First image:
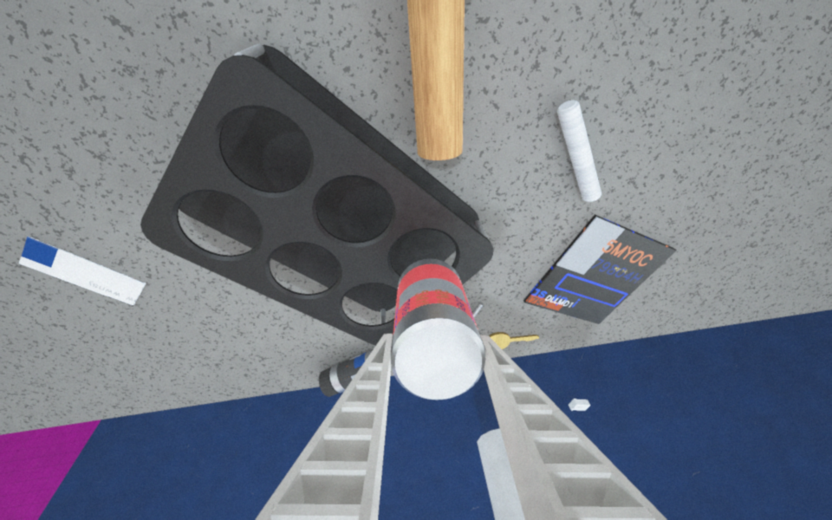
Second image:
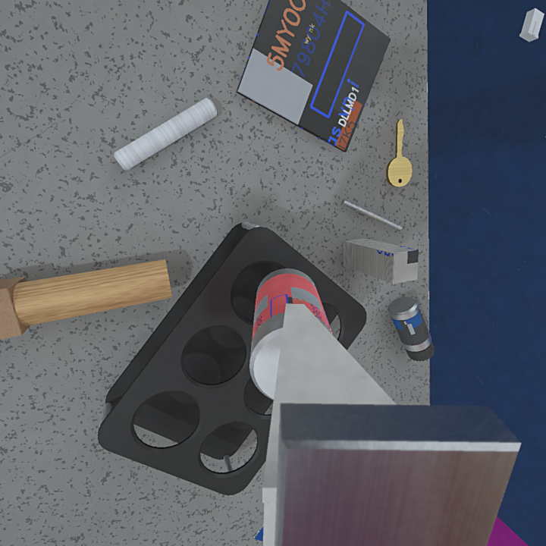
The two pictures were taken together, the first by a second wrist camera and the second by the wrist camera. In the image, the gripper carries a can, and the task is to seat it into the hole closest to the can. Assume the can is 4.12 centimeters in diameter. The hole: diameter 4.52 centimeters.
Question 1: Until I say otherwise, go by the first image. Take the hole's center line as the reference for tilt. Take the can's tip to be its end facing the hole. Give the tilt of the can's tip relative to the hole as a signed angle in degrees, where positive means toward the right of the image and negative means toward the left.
+2°
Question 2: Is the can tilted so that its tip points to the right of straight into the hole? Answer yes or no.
yes
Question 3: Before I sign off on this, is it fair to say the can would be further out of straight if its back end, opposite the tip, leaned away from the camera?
No
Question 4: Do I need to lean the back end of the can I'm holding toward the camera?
No.
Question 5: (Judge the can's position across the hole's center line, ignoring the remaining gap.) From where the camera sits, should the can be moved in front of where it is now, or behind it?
in front
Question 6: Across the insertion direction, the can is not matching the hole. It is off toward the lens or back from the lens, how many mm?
Back from the lens, 11 mm.
